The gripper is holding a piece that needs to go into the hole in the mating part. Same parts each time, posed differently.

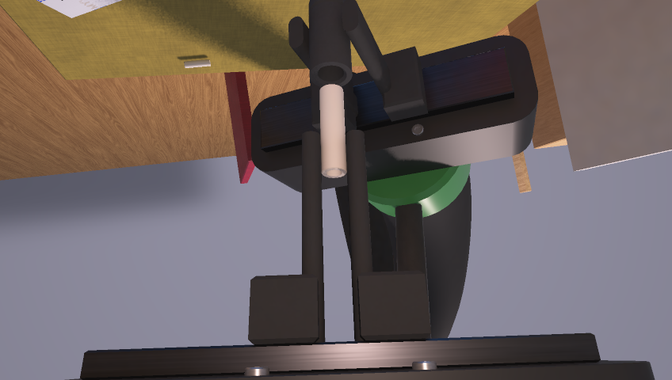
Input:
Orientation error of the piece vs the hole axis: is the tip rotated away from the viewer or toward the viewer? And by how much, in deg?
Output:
0.0 degrees
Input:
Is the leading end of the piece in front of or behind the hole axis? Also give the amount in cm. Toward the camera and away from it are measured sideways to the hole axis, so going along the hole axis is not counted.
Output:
0.00 cm
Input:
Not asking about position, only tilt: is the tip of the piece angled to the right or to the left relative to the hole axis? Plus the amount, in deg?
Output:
0.0 degrees
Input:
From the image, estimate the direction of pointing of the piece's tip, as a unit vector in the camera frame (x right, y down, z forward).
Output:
[-0.03, -0.93, 0.37]
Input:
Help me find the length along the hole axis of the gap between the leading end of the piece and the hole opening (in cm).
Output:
0.58 cm

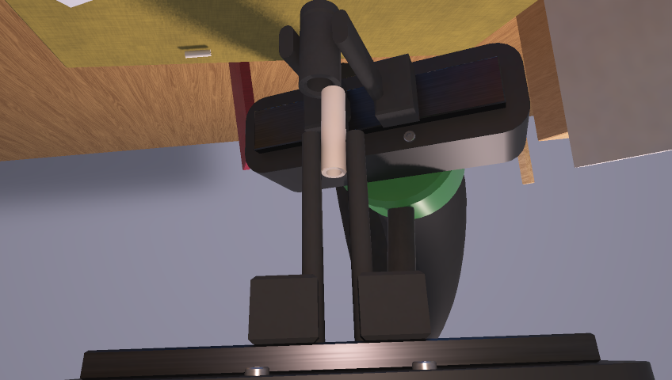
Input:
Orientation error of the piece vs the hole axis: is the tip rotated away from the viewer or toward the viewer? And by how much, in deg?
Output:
away, 4.3 degrees
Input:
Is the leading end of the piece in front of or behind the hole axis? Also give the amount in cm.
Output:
in front, 0.10 cm
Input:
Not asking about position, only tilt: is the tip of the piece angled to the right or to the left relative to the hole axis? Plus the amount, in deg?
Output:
right, 0.1 degrees
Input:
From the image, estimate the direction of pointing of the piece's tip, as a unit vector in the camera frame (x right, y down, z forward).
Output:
[-0.01, -0.91, 0.41]
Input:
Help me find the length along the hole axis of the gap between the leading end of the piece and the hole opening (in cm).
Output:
0.29 cm

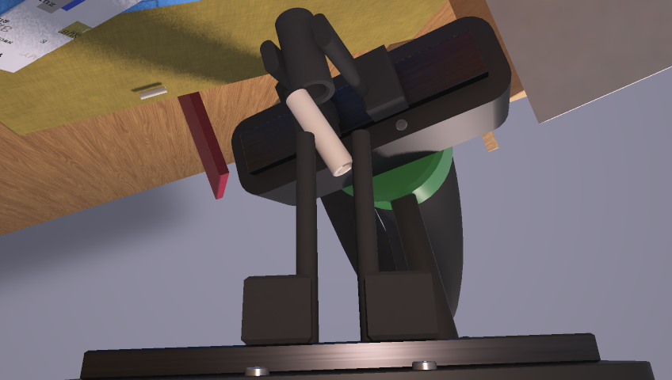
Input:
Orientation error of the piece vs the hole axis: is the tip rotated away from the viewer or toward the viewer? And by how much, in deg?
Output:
toward, 2.8 degrees
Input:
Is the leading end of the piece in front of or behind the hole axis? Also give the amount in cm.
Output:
in front, 0.24 cm
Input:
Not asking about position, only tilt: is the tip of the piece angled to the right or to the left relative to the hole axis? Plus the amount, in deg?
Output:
left, 17.2 degrees
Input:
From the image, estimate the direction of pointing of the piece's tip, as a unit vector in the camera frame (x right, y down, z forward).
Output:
[-0.52, -0.81, 0.28]
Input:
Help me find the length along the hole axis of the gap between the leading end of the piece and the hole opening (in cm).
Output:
0.12 cm

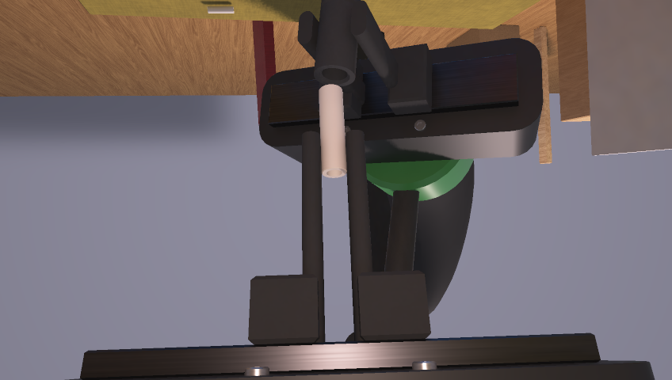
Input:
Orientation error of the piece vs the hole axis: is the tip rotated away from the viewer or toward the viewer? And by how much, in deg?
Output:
away, 7.6 degrees
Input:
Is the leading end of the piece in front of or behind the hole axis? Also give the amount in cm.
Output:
in front, 0.40 cm
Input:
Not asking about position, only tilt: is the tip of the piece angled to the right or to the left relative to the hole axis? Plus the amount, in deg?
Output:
left, 6.7 degrees
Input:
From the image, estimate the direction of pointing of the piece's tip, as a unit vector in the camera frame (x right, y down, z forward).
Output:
[-0.04, -0.93, 0.37]
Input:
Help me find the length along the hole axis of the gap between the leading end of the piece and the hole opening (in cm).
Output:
0.75 cm

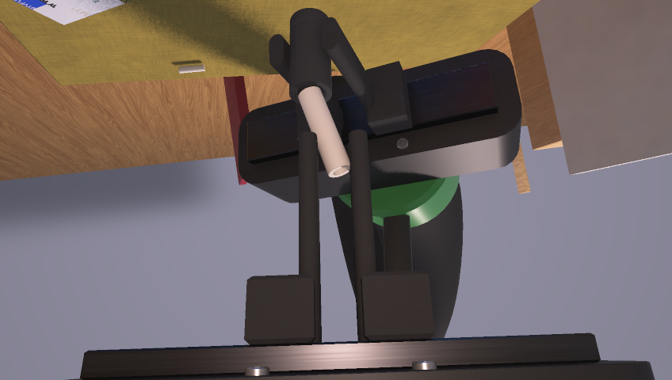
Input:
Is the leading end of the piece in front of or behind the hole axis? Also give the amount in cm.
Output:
in front, 0.21 cm
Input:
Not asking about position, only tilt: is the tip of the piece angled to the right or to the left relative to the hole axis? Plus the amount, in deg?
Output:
left, 18.0 degrees
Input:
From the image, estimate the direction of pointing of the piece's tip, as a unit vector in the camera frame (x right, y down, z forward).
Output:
[-0.34, -0.88, 0.34]
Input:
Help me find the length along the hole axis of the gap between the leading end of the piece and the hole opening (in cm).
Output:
0.15 cm

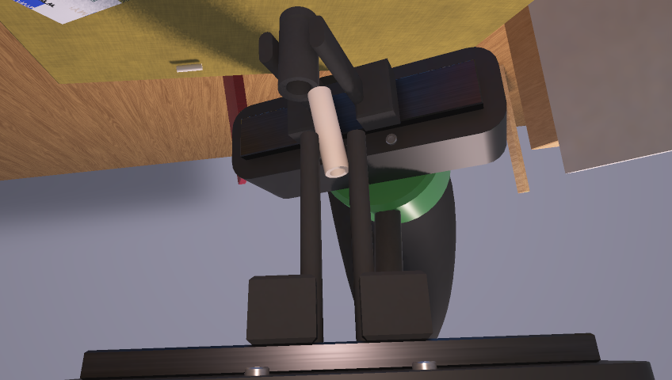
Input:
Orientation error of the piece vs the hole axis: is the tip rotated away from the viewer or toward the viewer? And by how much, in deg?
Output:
away, 2.7 degrees
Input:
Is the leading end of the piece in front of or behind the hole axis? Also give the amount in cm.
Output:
in front, 0.49 cm
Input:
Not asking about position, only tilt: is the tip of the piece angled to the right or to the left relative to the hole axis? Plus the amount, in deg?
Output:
left, 9.7 degrees
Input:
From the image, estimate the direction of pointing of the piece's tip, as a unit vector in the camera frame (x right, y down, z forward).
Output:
[-0.20, -0.90, 0.40]
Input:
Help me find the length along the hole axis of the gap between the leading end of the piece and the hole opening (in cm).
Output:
0.49 cm

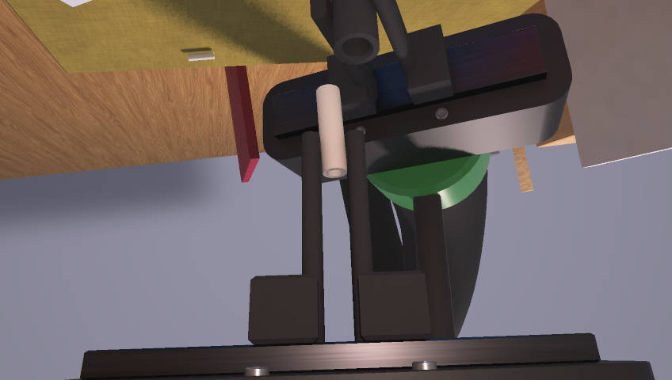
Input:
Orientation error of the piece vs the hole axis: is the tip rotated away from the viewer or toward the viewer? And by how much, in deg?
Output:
toward, 0.2 degrees
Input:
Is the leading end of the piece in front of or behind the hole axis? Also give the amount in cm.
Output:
behind, 1.07 cm
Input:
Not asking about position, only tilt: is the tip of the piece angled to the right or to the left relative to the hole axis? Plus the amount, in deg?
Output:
left, 2.8 degrees
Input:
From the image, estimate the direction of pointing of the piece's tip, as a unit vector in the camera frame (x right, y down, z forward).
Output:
[-0.08, -0.93, 0.37]
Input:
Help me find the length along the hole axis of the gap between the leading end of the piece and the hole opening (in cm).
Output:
0.64 cm
